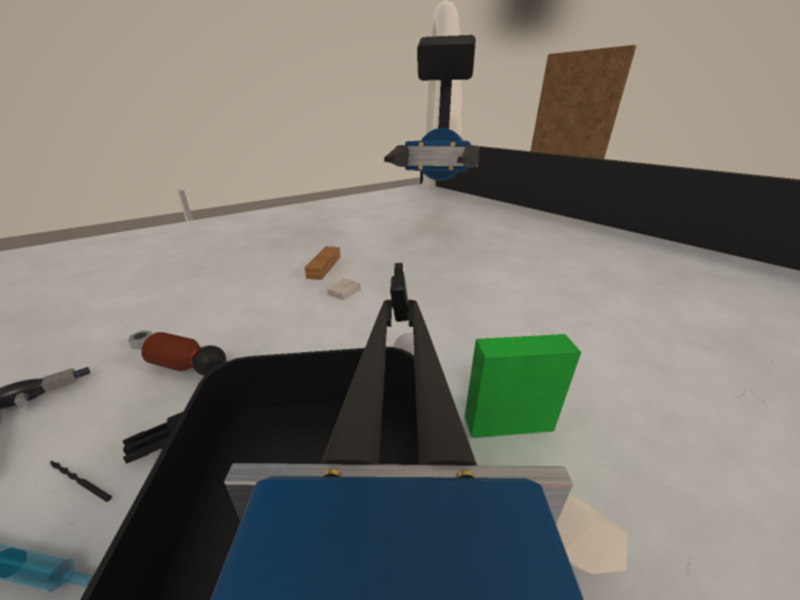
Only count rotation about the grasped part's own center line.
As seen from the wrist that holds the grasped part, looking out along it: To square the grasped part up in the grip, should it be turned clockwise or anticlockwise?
clockwise
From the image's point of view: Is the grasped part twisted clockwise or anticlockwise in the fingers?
anticlockwise
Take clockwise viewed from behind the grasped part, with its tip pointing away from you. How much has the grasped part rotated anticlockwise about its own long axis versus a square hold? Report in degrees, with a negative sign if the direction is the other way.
9
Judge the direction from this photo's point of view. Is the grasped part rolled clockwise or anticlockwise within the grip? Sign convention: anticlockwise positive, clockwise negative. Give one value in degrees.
9
